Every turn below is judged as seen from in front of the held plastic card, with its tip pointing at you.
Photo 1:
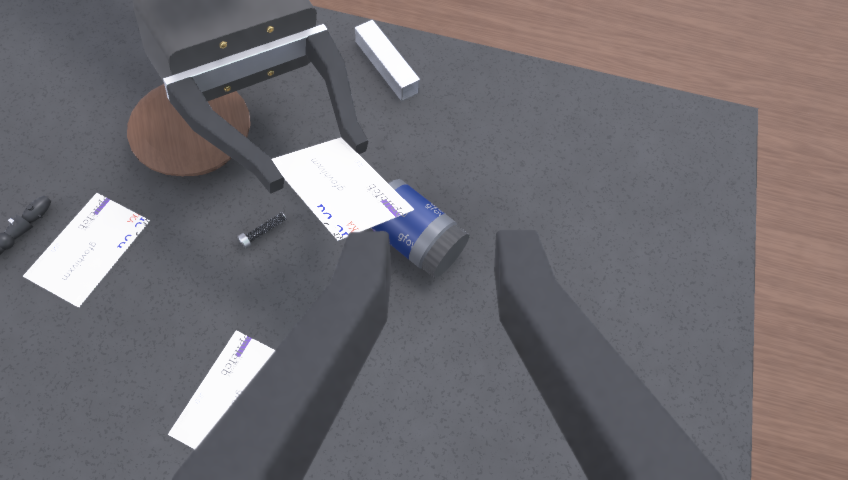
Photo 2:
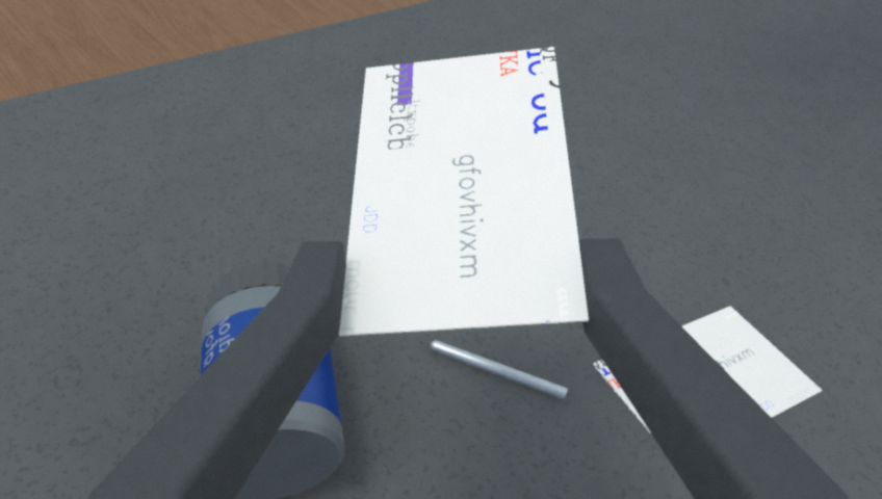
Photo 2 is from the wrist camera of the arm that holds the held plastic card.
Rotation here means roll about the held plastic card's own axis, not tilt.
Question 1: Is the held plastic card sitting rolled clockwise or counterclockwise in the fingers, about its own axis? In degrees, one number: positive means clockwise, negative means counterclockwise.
+7
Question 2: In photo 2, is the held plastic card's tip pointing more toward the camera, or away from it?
away
